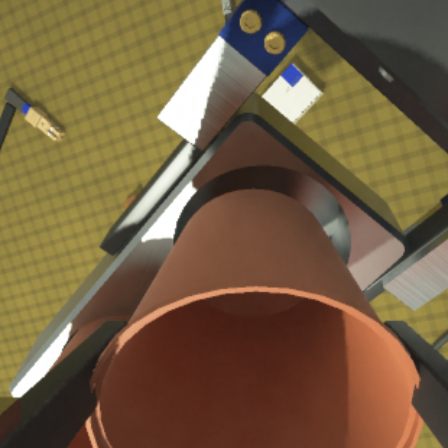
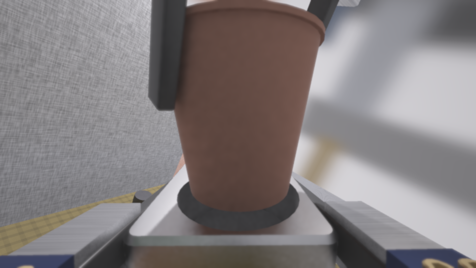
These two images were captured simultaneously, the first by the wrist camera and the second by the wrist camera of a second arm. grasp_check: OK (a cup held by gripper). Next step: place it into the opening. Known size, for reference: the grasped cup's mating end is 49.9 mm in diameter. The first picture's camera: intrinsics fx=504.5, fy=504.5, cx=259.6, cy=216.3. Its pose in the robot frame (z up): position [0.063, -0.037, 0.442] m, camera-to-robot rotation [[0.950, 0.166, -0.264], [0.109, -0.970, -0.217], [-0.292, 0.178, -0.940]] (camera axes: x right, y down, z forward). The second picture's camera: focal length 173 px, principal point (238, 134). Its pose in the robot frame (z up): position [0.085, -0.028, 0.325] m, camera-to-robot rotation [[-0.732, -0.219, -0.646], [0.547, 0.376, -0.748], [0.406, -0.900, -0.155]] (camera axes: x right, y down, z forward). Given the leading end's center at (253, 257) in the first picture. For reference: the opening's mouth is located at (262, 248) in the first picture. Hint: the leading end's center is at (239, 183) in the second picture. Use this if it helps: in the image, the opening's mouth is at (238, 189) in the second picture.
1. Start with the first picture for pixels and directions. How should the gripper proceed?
It's lined up and straight, so guide it straight in.
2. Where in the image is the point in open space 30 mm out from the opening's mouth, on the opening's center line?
(264, 302)
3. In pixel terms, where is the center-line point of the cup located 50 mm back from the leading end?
(254, 364)
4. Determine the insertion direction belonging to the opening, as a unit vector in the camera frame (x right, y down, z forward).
[-0.01, -0.45, 0.89]
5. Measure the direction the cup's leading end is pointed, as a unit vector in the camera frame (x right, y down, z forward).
[-0.02, -0.45, 0.89]
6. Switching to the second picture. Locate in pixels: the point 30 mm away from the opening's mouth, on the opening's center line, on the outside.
(238, 131)
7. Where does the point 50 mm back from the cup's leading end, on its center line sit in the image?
(239, 85)
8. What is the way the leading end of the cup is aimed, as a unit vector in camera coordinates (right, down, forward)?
[0.00, 0.99, 0.17]
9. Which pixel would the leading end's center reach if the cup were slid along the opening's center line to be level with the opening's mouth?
(239, 186)
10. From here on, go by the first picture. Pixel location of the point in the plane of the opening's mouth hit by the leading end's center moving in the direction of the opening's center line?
(253, 254)
